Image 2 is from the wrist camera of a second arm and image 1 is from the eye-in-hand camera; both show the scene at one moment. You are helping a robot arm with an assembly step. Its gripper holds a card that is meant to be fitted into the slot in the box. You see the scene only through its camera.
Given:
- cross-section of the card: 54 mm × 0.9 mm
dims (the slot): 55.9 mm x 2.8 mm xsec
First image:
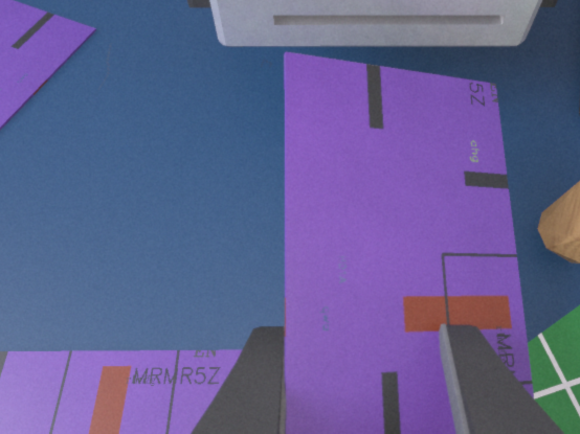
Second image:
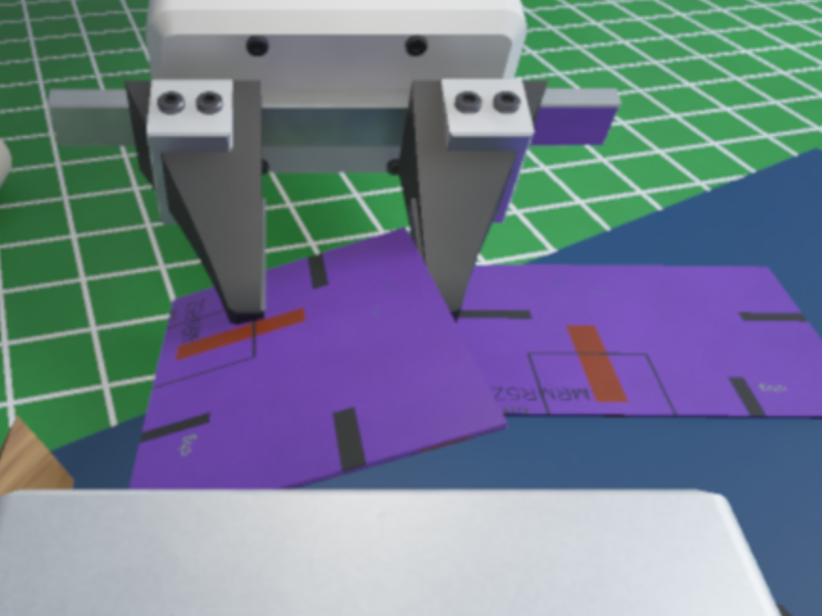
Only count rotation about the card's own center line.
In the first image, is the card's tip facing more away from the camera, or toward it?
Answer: away
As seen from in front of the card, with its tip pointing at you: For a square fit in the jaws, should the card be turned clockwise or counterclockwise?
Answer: clockwise
